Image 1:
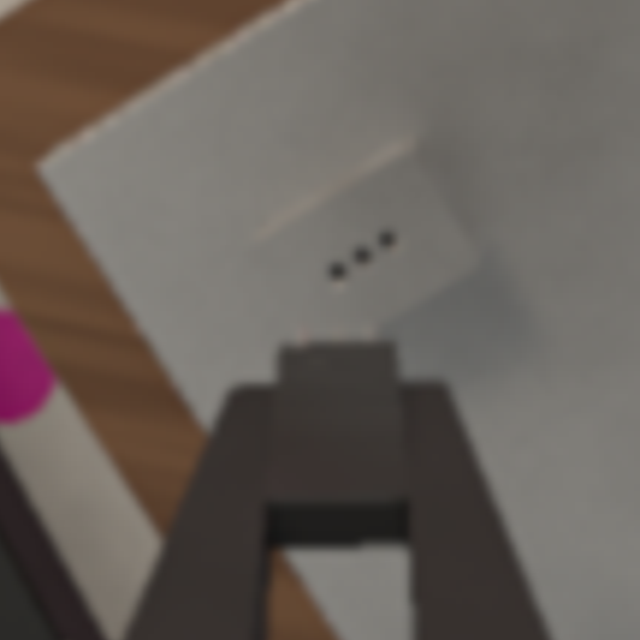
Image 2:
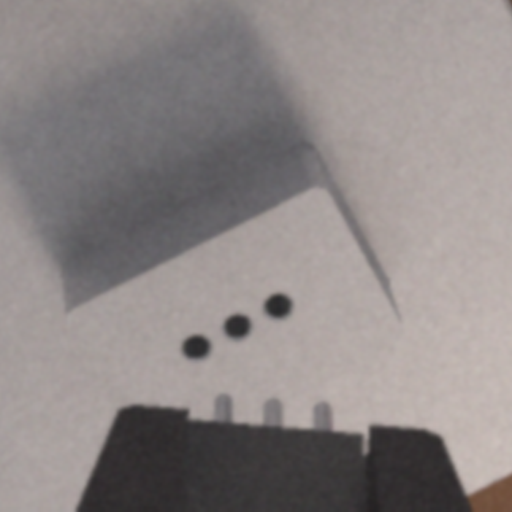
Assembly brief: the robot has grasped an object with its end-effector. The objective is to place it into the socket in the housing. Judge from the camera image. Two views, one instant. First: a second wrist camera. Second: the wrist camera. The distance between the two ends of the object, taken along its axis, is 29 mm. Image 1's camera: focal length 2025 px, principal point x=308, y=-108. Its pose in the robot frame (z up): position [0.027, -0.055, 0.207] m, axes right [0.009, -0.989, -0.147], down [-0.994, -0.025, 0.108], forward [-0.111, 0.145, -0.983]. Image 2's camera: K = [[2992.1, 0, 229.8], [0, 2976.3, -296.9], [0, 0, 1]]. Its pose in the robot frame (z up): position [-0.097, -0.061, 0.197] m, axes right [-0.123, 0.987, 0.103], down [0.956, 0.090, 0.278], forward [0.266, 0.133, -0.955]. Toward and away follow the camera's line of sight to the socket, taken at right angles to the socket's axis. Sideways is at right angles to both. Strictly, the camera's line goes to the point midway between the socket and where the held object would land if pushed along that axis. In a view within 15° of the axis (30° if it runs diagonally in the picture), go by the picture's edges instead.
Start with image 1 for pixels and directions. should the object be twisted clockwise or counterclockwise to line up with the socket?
counterclockwise

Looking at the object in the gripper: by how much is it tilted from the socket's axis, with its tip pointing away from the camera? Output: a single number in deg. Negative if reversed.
-1

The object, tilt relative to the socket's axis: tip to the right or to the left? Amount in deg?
left, 9°

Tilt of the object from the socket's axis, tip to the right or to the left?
left

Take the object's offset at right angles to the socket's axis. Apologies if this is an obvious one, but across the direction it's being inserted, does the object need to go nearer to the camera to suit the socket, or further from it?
nearer

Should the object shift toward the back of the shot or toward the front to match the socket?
Toward the front

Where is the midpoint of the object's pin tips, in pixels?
x=338, y=330

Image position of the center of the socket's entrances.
x=362, y=257

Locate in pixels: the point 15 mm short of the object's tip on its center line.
x=337, y=419

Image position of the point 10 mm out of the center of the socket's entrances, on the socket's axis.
x=346, y=294

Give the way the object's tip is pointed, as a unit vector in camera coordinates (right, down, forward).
[0.02, -0.19, 0.98]

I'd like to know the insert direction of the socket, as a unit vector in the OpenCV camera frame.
[0.15, -0.11, 0.98]

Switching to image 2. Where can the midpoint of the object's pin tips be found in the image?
x=273, y=406

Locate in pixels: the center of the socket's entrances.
x=237, y=327

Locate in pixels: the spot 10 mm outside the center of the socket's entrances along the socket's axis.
x=257, y=419

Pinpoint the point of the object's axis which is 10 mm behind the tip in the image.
x=272, y=494

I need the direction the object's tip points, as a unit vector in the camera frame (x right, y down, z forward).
[0.02, -0.19, 0.98]

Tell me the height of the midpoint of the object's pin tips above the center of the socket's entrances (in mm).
12.3 mm

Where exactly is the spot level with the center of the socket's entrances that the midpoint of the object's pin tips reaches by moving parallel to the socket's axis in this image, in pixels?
x=247, y=294

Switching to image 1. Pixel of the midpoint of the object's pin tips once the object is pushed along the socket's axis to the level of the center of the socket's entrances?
x=358, y=281

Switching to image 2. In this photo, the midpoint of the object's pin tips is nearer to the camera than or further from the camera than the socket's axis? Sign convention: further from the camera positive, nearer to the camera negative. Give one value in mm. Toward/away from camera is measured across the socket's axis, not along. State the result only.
-1.8

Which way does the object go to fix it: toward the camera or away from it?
Away from the camera, 1.8 mm.

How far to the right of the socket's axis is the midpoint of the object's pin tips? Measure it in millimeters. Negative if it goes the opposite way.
0.9

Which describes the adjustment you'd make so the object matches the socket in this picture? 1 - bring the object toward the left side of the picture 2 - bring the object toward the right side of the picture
1
